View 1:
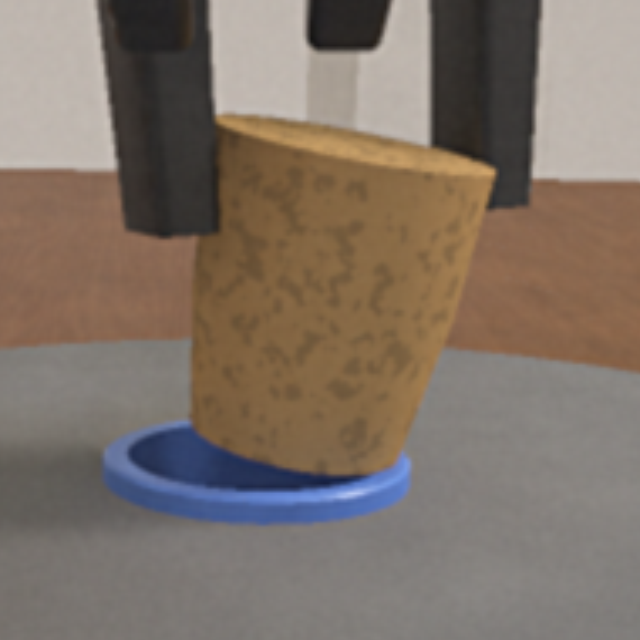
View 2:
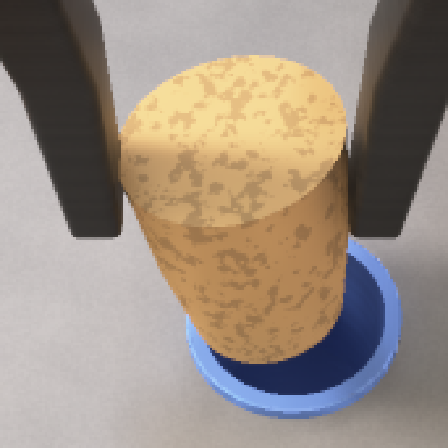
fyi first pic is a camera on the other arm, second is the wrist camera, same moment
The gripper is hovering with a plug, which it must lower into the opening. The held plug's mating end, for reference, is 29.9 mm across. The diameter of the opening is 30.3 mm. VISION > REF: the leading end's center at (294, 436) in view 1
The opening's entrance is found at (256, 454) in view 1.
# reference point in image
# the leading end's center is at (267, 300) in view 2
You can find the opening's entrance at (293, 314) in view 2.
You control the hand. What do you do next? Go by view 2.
Swing the plug's top 7° right and 6° to the near side, pivoting on its leading end. Shift the plug 4.2 mm right and 1.3 mm to the near side. Then push it straight in.
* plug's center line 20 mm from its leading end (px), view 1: (327, 270)
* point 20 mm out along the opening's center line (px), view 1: (261, 284)
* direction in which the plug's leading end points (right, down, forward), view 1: [-0.18, 0.94, 0.29]
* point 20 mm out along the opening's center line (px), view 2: (292, 238)
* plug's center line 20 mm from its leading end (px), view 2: (246, 213)
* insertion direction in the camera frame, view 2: [0.05, 0.39, 0.92]
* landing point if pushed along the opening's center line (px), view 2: (267, 308)
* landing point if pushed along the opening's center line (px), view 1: (293, 453)
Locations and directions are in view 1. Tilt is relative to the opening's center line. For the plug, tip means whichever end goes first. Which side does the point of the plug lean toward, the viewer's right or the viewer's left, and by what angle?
The viewer's left, 9°
